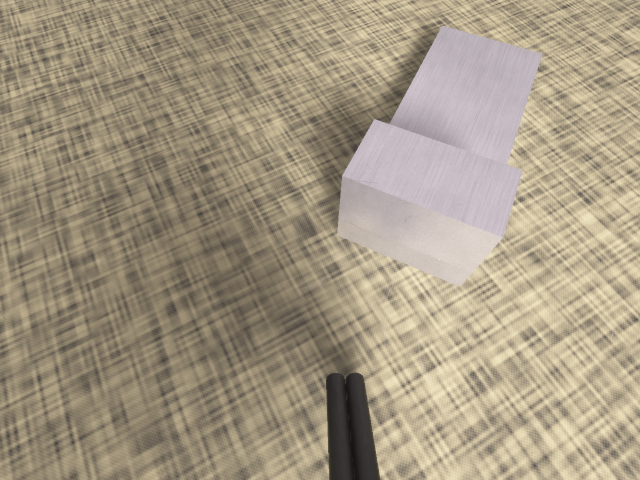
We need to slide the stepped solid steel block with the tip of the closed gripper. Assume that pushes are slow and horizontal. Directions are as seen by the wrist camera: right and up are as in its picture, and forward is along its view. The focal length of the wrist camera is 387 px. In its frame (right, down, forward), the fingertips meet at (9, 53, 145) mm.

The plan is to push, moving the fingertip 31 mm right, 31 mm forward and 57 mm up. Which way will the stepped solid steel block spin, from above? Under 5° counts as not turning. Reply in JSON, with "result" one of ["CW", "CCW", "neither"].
{"result": "neither"}

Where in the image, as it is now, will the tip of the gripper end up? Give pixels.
(409, 230)

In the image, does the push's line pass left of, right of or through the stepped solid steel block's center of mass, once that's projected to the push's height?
Through it

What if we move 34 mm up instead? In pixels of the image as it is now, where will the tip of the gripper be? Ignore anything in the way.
(345, 291)

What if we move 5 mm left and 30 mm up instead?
(331, 300)

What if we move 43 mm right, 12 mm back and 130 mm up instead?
(473, 14)
